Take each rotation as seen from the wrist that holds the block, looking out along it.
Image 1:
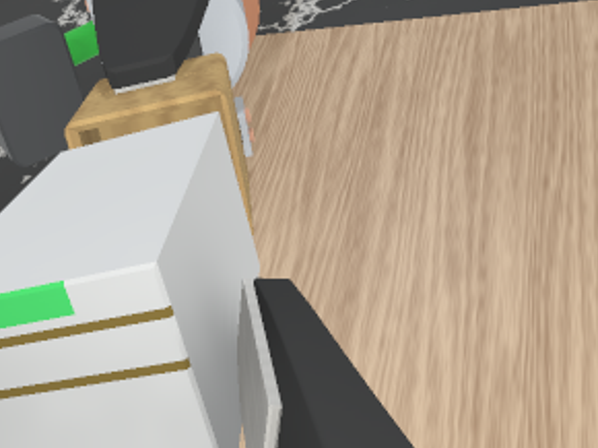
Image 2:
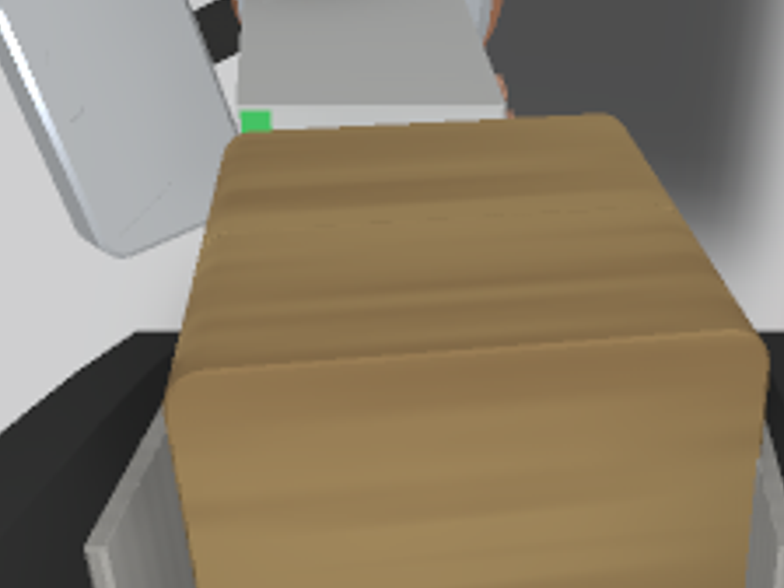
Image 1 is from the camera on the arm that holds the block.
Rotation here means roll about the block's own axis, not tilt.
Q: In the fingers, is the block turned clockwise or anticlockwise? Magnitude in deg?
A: Anticlockwise, 18°
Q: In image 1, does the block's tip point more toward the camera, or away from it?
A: Away
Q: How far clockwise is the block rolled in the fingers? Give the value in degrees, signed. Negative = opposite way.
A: -18
